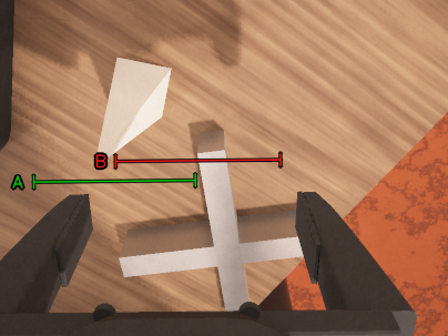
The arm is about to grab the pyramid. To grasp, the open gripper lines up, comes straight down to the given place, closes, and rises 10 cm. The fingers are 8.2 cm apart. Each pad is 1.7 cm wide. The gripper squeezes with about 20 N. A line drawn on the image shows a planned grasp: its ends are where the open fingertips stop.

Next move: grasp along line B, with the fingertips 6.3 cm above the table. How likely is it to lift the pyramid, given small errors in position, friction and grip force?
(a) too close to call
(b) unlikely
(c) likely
b
